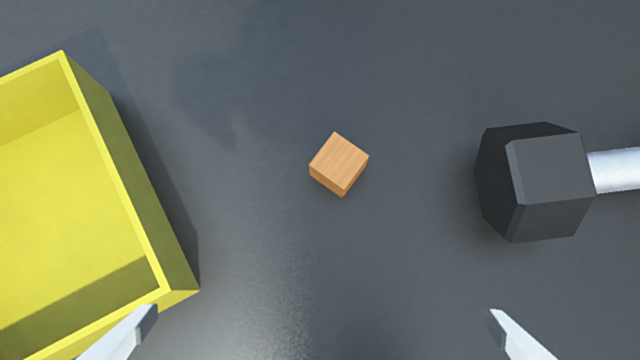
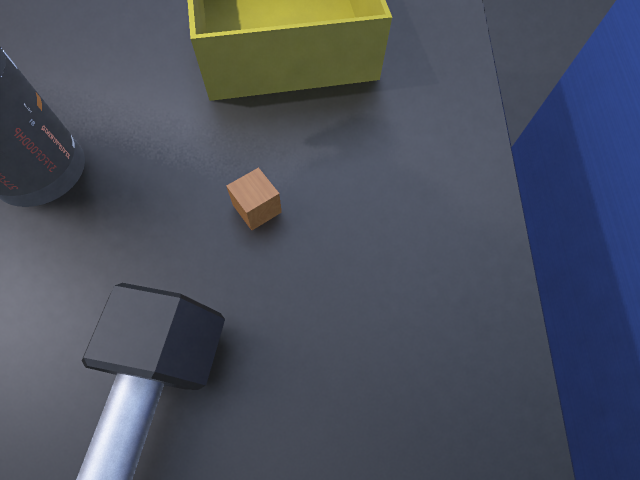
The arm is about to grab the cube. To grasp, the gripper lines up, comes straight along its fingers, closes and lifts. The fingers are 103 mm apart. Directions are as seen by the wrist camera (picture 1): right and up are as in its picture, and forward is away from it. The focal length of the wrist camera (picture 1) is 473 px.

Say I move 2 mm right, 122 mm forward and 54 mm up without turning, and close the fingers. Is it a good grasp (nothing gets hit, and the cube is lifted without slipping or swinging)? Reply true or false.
false

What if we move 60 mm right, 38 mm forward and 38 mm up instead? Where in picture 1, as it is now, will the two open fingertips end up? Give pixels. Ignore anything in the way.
(343, 188) and (603, 191)

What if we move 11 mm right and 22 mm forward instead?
(209, 293) and (493, 298)
